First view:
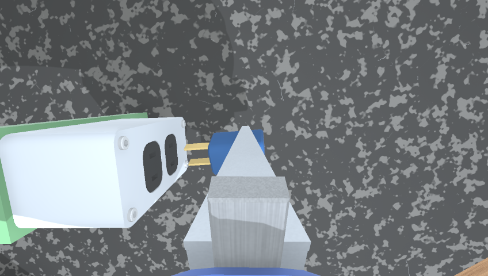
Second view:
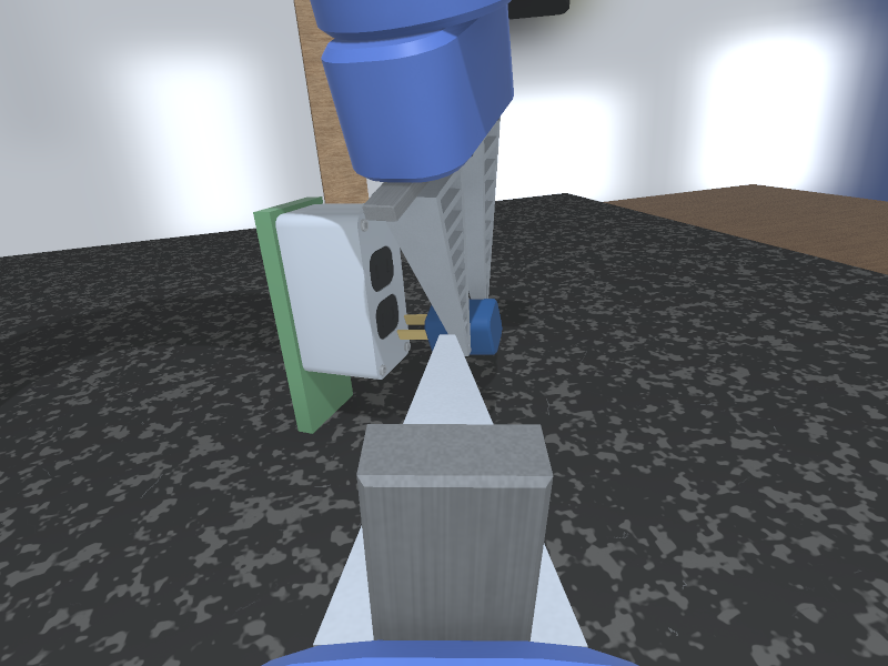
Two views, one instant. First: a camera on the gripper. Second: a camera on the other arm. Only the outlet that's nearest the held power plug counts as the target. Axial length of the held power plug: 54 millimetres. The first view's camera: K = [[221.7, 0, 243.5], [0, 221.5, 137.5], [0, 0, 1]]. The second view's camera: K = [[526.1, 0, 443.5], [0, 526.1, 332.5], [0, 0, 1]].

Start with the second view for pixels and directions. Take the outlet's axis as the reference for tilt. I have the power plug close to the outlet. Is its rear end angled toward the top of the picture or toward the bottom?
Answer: Top
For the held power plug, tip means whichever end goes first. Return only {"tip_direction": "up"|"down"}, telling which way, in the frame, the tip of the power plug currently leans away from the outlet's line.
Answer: {"tip_direction": "down"}
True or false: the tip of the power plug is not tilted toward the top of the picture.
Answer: True
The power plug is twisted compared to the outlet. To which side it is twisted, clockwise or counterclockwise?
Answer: Counterclockwise
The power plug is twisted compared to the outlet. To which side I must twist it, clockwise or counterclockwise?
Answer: Clockwise
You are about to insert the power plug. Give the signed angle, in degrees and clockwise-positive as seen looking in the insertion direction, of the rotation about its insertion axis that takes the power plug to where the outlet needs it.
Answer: +19°
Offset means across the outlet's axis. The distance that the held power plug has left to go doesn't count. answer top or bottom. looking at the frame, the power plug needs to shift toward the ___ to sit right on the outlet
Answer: top
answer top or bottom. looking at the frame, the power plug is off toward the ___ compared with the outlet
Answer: bottom
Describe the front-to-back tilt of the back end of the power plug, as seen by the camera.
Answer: Leaning away from the camera
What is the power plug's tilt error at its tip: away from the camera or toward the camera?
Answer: The tip is off by 2° toward the camera.
